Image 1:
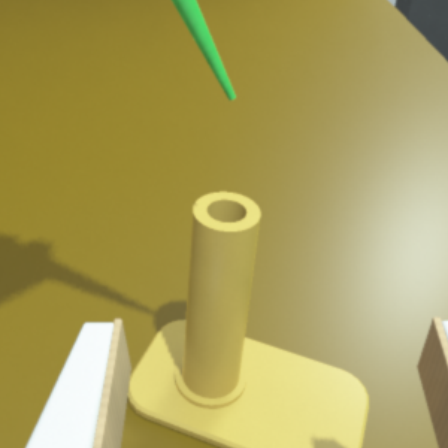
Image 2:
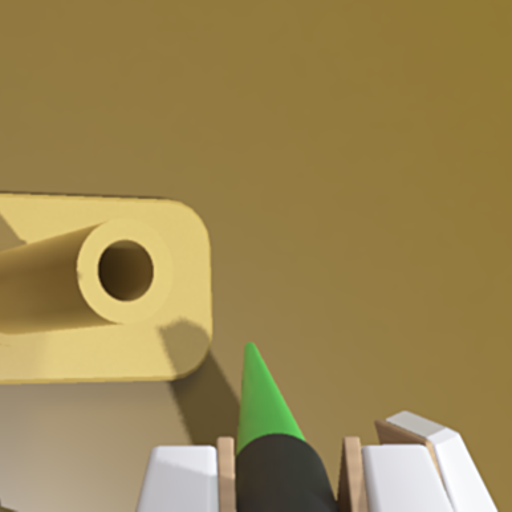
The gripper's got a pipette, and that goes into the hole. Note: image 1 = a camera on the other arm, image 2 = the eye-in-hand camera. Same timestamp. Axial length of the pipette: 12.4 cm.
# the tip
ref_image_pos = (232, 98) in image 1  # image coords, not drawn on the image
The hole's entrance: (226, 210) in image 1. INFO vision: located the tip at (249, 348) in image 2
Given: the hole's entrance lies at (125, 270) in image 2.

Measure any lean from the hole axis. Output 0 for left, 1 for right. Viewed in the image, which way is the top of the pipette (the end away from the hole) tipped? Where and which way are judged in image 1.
0
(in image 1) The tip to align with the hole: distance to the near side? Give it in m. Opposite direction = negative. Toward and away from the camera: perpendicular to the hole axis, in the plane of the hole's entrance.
-0.0126
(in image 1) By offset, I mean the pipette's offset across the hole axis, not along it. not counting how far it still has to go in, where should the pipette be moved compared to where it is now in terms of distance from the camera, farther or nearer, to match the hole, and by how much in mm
farther, 12.6 mm
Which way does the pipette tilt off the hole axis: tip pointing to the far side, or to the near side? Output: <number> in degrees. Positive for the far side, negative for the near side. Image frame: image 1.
+6
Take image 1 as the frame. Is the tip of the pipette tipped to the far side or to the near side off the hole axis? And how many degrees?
6° to the far side
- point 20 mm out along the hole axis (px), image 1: (234, 136)
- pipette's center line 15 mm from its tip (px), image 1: (199, 30)
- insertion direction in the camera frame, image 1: [-0.08, 0.88, 0.47]
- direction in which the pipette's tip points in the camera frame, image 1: [0.40, 0.78, 0.48]
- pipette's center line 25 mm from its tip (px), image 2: (260, 396)
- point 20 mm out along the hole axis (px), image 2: (181, 259)
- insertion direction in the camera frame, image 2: [-0.42, 0.23, 0.88]
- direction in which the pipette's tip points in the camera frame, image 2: [0.01, 0.02, 1.00]
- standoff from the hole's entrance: 0.0349 m
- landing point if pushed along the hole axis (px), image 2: (142, 353)
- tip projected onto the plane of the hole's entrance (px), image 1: (218, 243)
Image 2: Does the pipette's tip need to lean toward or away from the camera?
It needs to lean toward the camera.
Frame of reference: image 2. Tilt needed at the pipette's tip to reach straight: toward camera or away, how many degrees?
Toward, 27°
